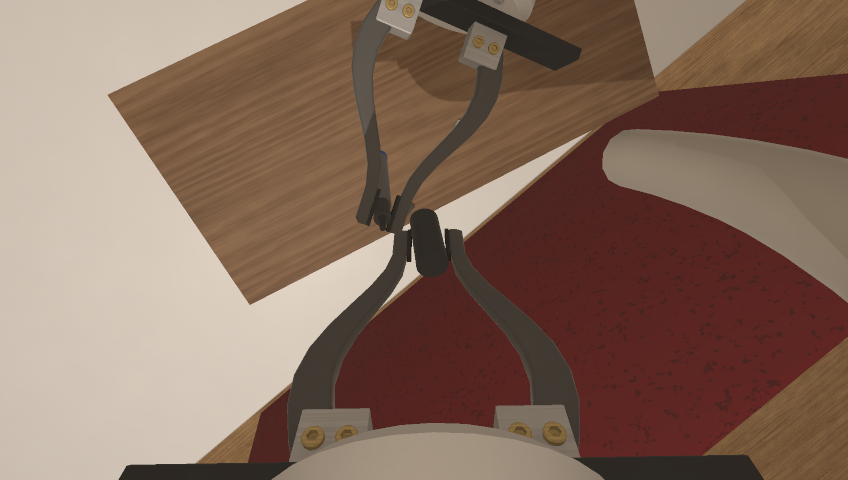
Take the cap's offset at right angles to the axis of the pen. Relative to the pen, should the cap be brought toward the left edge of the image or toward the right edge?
It should be brought toward the left edge.
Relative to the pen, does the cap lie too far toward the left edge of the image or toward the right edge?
It lies too far toward the right edge.
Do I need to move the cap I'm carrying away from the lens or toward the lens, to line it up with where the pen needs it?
I need to move it away from the lens.
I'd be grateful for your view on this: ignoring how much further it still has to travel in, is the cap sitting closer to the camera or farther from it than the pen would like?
closer
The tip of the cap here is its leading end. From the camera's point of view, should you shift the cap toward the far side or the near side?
The far side
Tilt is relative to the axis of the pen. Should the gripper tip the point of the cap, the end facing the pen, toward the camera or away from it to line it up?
Away from it
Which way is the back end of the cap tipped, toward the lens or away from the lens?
Away from the lens
